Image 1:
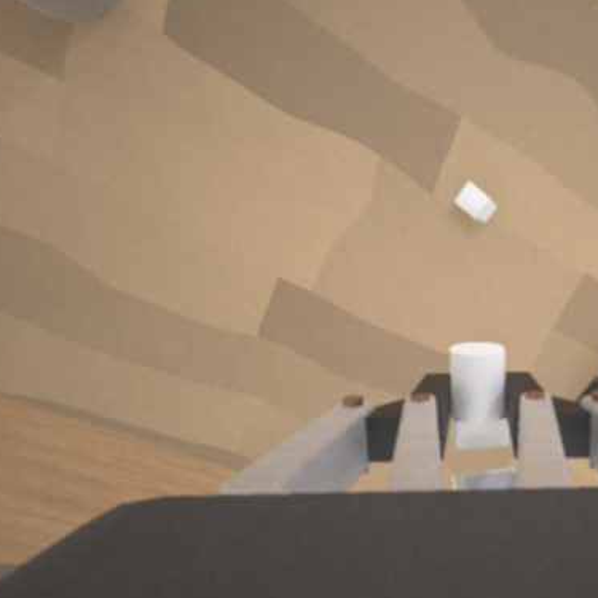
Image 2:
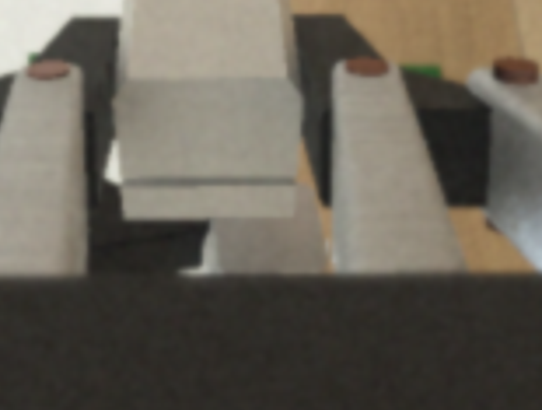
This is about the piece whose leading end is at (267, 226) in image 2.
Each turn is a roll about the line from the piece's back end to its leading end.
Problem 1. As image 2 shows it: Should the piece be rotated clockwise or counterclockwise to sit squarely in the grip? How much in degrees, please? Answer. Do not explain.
8 degrees counterclockwise

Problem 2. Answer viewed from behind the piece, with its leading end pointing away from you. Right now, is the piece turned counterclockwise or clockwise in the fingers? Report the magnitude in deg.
8 degrees counterclockwise
